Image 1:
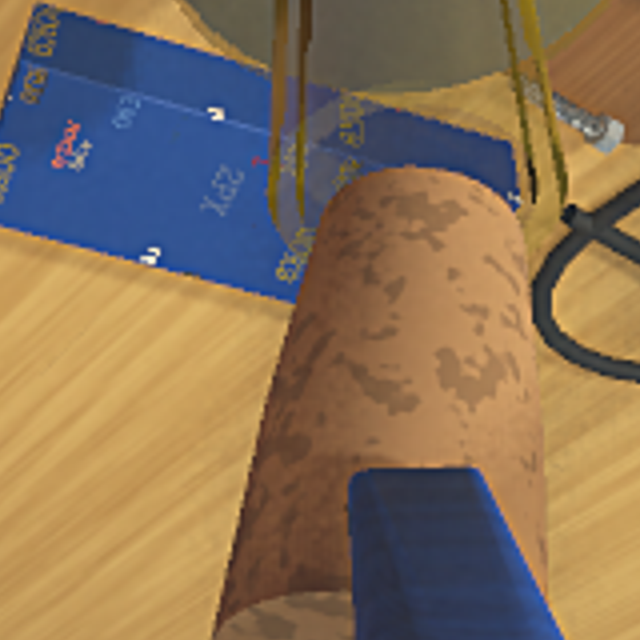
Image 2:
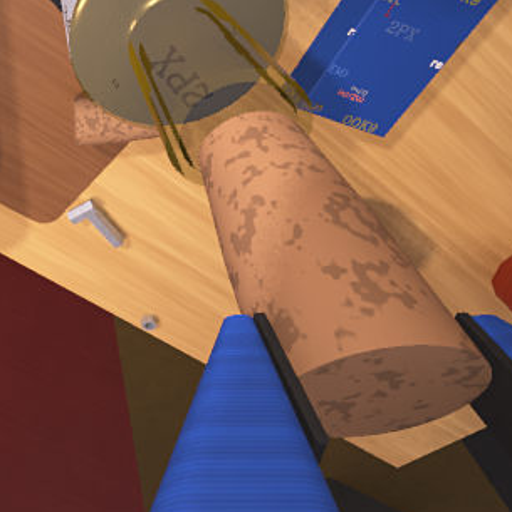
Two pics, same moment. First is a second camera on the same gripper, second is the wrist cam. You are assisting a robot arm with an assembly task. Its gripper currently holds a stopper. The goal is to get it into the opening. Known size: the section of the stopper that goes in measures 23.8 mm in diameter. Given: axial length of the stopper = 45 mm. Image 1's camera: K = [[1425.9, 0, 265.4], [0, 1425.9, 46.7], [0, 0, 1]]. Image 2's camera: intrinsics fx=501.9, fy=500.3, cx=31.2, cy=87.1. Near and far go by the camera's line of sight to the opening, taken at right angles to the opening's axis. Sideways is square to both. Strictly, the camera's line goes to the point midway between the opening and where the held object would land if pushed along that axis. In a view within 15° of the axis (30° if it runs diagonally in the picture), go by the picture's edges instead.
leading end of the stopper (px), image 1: (420, 241)
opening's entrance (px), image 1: (416, 194)
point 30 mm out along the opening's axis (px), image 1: (434, 448)
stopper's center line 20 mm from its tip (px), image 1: (404, 410)
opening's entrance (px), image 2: (238, 133)
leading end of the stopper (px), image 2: (250, 150)
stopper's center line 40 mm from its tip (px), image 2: (357, 358)
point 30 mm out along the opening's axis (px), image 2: (308, 240)
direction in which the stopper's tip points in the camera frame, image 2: [0.00, -0.58, 0.81]
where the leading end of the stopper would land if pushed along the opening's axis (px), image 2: (238, 132)
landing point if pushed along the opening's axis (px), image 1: (417, 194)
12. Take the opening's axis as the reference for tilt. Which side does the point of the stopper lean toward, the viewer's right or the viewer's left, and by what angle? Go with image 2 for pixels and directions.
The viewer's right, 4°
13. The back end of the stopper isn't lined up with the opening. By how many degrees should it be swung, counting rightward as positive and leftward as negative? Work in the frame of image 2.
+4°
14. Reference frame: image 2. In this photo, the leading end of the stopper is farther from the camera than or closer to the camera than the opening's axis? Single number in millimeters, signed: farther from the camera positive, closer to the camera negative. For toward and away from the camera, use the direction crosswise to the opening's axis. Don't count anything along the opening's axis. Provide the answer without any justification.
-0.1
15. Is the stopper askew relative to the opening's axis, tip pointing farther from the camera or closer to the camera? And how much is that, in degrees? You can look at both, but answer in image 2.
closer, 6°
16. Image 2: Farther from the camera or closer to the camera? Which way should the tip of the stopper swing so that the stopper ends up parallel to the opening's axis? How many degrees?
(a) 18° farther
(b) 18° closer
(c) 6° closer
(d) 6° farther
d
